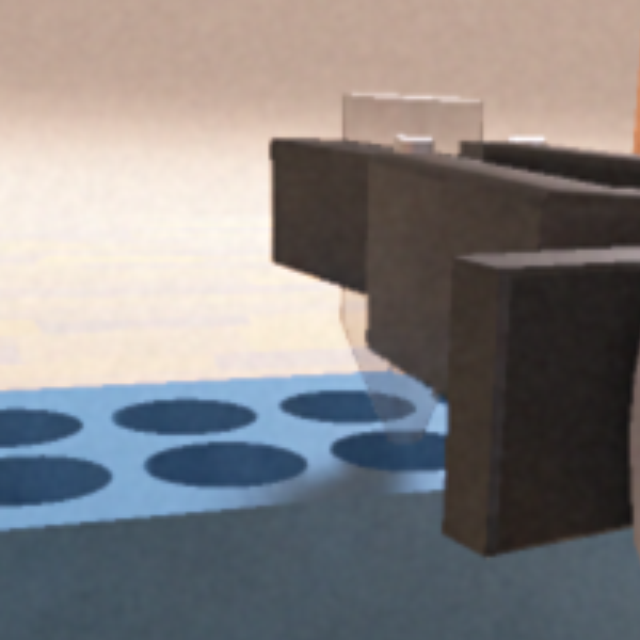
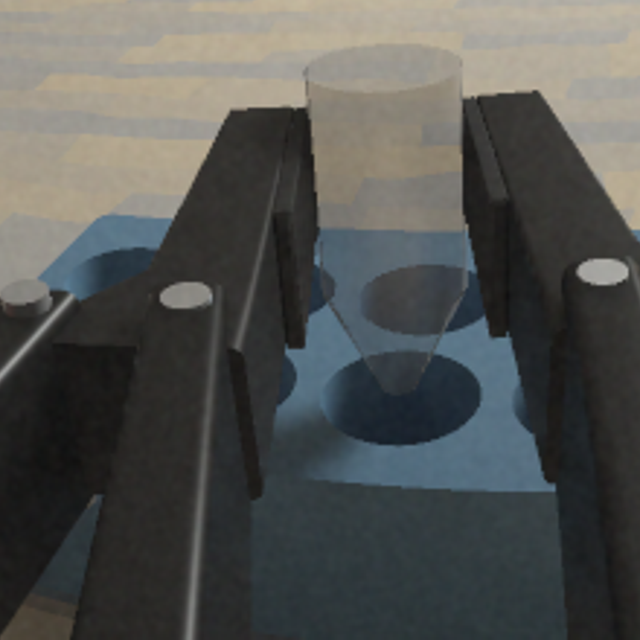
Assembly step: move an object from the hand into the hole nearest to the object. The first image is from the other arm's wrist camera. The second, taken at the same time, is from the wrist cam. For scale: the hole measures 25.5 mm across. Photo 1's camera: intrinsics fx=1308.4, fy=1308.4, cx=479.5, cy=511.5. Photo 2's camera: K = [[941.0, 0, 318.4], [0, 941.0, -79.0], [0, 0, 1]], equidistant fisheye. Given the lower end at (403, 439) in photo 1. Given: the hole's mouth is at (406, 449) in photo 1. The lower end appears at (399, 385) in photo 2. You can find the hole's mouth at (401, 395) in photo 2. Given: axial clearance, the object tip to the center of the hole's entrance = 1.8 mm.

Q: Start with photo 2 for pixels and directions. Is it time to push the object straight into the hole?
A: Yes. It's lined up and straight, so guide it straight in.

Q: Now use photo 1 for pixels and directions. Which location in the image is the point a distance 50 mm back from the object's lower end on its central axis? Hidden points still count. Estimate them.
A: (412, 125)

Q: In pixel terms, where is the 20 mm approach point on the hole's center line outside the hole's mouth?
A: (409, 330)

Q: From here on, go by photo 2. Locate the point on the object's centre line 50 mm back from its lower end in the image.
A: (384, 94)

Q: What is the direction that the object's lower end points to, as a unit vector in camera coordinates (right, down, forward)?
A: [0.07, 0.99, 0.15]

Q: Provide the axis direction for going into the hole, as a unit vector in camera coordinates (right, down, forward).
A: [0.07, 0.99, 0.15]

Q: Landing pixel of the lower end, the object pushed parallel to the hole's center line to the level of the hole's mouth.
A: (399, 393)

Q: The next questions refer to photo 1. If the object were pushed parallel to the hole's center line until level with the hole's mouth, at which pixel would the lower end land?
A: (403, 449)
